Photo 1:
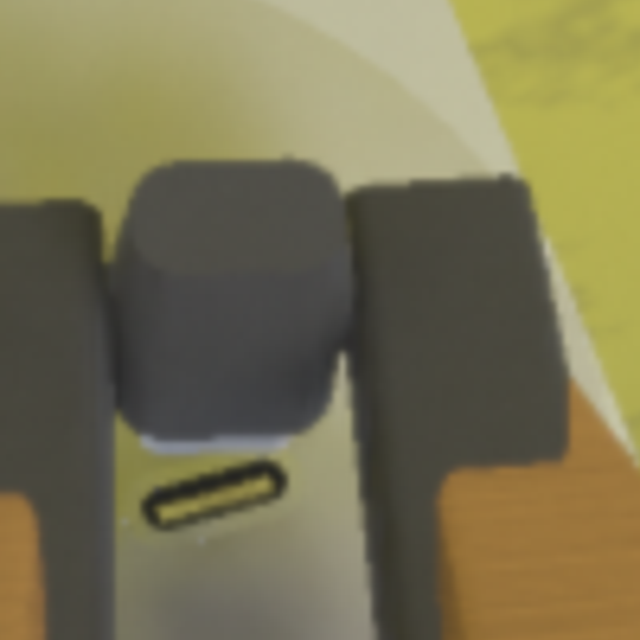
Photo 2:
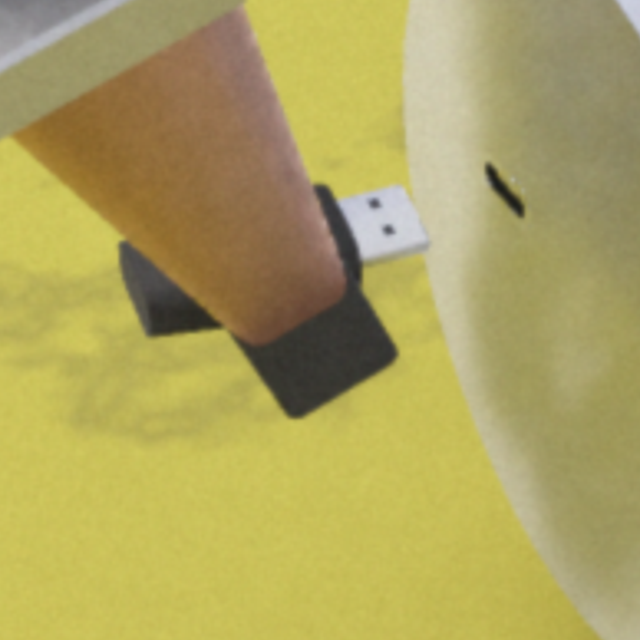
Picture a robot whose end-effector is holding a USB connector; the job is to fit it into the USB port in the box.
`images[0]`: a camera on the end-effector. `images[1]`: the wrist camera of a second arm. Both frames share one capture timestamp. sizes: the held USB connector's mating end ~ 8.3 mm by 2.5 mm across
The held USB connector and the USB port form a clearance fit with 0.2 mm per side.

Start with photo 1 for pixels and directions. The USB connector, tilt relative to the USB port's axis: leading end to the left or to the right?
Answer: left
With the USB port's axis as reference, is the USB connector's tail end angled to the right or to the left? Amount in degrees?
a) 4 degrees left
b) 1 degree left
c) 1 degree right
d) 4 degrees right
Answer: d
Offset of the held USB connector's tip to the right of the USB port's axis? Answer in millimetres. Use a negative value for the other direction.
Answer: 0.4
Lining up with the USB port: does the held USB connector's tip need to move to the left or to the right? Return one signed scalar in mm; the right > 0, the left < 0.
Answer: -0.4
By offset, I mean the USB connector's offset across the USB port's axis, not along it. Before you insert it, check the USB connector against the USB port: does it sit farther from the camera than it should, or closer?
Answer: Farther
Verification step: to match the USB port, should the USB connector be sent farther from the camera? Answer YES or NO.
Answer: NO
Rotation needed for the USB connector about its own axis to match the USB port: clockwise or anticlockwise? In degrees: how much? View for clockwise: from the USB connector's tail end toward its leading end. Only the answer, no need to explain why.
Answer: anticlockwise, 14 degrees
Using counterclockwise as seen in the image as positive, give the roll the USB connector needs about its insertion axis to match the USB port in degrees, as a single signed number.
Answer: 14
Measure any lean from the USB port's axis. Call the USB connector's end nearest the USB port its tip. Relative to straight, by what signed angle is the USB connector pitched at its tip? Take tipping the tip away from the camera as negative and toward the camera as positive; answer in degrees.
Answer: +2°
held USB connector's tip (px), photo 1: [216, 432]
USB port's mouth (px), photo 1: [214, 495]
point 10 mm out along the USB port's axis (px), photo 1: [210, 438]
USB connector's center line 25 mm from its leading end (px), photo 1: [236, 230]
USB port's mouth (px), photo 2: [505, 190]
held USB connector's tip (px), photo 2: [415, 217]
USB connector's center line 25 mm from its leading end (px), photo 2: [150, 285]
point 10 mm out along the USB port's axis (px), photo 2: [407, 217]
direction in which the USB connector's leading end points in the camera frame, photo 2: [0.87, -0.23, 0.43]
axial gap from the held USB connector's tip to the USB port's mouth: 9.1 mm
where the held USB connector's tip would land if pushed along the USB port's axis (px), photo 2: [503, 192]
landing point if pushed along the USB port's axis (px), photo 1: [220, 484]
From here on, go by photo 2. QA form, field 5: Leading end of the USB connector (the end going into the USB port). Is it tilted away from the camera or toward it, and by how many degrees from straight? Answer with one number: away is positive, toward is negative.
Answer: -4°
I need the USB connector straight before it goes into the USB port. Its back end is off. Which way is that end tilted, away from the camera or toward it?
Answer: Away from the camera.
